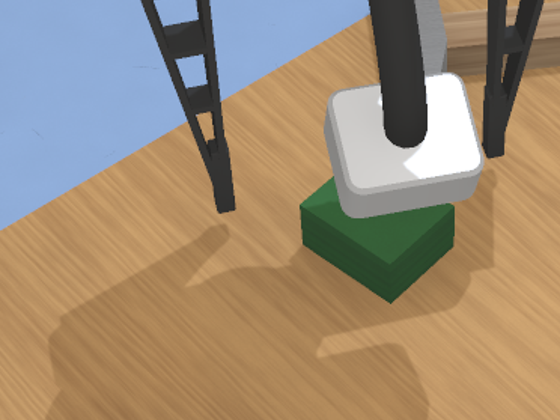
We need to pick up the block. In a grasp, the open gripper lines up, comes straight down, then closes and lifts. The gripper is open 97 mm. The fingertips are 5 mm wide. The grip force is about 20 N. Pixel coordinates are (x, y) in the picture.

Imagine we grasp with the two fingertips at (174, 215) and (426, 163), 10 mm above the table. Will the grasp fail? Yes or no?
Yes
